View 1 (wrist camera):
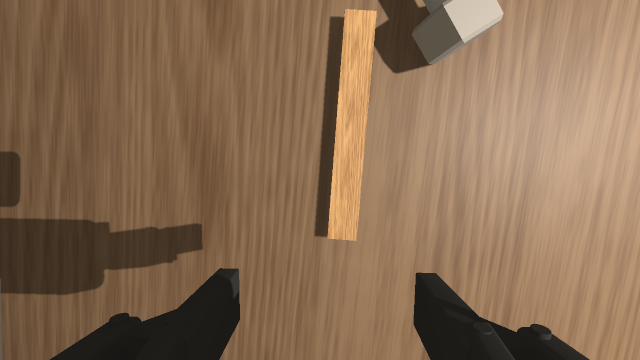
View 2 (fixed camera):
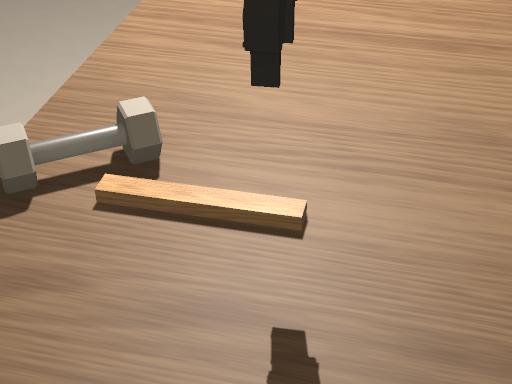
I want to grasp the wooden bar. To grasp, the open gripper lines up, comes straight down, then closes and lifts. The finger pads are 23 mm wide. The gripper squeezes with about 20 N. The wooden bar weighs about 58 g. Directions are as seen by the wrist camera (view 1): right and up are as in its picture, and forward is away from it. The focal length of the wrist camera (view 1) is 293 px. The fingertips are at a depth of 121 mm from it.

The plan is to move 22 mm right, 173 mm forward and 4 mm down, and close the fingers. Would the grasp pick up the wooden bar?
Yes

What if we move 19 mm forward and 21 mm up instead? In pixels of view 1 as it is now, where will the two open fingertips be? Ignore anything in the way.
(250, 235) and (401, 238)

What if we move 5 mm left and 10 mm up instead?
(227, 270) and (402, 274)

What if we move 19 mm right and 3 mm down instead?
(284, 303) and (460, 307)

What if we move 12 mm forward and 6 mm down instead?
(246, 298) and (406, 302)

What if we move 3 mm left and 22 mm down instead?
(232, 347) and (407, 352)

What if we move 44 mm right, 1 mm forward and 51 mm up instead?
(345, 171) and (521, 173)

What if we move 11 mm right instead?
(266, 294) and (441, 298)
